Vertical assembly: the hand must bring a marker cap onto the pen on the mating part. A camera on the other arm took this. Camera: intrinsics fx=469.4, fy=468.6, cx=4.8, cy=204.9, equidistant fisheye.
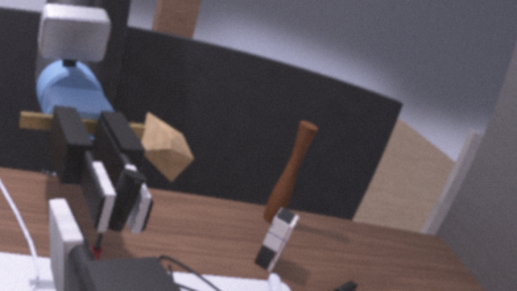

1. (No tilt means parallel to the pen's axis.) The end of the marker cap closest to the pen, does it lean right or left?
It leans left.
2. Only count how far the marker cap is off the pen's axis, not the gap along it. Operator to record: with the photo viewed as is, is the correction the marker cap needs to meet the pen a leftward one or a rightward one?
Leftward
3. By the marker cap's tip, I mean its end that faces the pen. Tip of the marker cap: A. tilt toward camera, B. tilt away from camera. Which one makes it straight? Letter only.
B
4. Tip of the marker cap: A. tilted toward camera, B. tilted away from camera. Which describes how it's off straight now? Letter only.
A
